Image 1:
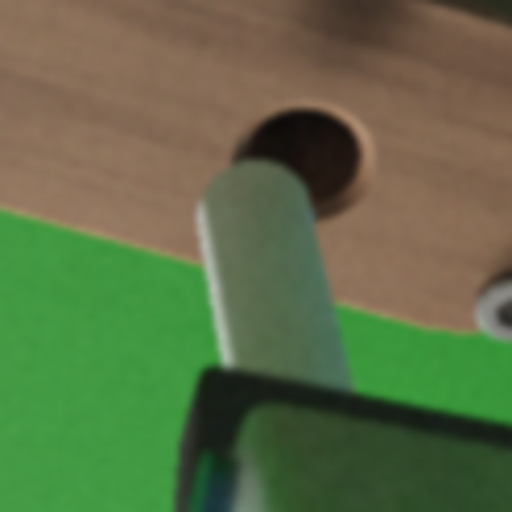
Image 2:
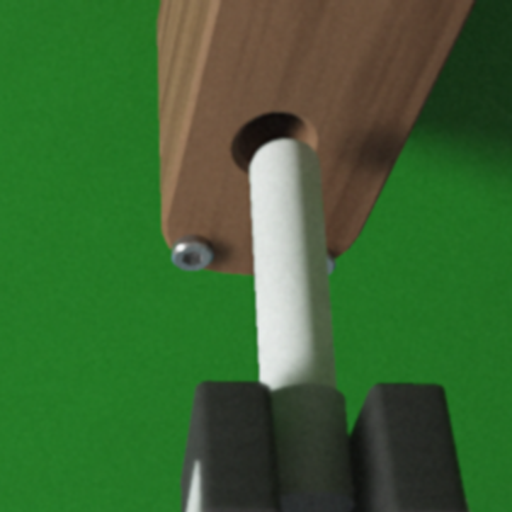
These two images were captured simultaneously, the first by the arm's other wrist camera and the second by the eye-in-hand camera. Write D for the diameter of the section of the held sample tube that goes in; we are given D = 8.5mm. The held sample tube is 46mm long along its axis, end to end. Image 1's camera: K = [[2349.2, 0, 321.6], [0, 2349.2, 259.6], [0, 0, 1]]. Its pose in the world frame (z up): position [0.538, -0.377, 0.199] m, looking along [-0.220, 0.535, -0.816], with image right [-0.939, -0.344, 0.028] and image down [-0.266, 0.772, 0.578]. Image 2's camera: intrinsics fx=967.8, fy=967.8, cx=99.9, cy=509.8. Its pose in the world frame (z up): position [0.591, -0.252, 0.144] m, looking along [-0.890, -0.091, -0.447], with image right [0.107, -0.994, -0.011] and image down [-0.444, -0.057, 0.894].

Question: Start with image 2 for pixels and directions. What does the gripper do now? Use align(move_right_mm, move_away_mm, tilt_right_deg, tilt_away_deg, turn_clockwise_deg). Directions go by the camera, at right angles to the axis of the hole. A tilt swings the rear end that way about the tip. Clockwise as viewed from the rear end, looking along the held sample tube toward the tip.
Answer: align(-1.1, 4.1, 2, -7, 0)
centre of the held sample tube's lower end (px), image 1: x=251, y=202
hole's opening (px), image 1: x=304, y=163
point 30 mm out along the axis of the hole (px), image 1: x=313, y=402
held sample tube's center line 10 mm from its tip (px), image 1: x=268, y=281
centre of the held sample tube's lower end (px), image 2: x=284, y=160
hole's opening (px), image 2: x=274, y=146
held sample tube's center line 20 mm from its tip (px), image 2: x=293, y=299
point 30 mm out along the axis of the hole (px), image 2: x=291, y=329
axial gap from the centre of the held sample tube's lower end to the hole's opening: 0.71 cm
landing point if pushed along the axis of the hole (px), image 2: x=280, y=120
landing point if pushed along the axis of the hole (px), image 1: x=251, y=151
